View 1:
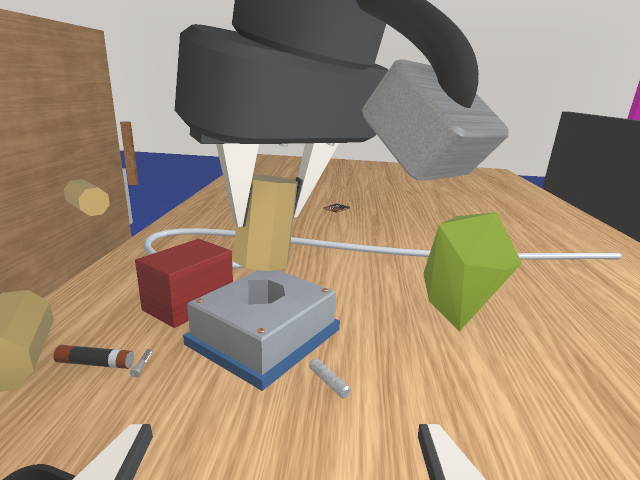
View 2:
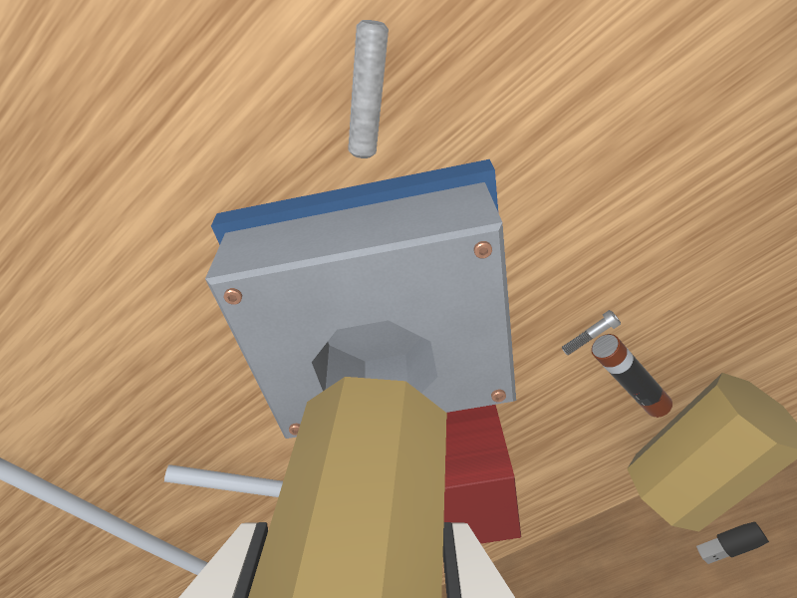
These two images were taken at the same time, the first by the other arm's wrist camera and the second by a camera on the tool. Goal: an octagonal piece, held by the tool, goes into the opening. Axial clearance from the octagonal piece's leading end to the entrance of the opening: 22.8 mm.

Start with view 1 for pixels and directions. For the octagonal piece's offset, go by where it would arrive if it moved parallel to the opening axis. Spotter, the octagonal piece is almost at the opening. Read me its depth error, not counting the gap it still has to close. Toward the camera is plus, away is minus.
+2.4 mm

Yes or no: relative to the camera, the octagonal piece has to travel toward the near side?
No

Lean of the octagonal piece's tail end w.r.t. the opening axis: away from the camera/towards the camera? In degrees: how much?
Away, 6°

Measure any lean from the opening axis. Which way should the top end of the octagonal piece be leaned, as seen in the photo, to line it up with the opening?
Left
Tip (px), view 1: x=261, y=261
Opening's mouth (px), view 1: x=258, y=291
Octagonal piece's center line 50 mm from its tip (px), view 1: x=269, y=184
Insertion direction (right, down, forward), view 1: [-0.05, 0.92, 0.38]
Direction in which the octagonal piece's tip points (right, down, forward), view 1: [-0.13, 0.96, 0.26]
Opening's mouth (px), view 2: x=375, y=369
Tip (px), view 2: x=376, y=425
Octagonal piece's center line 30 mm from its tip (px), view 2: x=358, y=545
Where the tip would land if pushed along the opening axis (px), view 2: x=375, y=361
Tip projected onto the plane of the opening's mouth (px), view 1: x=261, y=292
